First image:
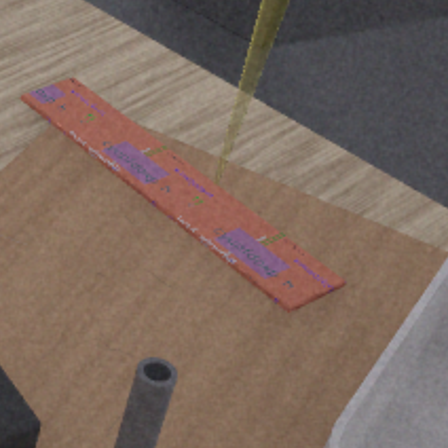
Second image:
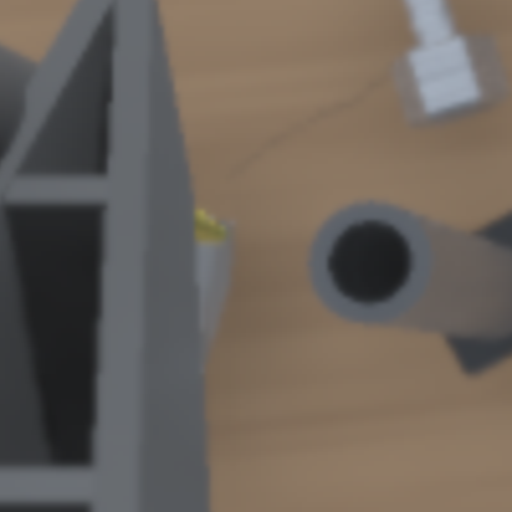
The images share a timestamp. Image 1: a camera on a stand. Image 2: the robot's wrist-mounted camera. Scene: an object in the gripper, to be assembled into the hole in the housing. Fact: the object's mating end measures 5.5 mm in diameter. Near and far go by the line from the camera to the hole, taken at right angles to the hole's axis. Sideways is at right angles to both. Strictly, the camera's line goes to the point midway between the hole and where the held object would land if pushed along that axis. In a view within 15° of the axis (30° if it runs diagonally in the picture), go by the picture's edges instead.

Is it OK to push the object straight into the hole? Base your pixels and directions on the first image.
Not yet. Tilt the object's back end 3 degrees closer to the camera, pivoting on its tip. Move the object 0.6 mm farther from the camera. Then slide it straight in.

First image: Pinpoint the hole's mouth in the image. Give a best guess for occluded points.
(157, 371)

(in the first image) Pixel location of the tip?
(215, 184)

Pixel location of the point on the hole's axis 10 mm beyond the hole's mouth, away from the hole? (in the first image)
(165, 343)

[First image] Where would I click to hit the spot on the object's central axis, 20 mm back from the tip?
(240, 107)

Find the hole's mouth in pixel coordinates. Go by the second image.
(370, 262)

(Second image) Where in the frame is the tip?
(219, 234)

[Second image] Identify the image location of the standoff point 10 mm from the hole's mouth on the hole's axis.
(350, 257)

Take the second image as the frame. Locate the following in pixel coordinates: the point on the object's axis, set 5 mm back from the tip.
(207, 230)

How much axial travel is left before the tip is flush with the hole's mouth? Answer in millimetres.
60.6 mm

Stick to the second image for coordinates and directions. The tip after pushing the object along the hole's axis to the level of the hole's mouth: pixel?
(365, 269)

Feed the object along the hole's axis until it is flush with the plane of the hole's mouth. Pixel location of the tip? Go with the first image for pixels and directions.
(158, 373)
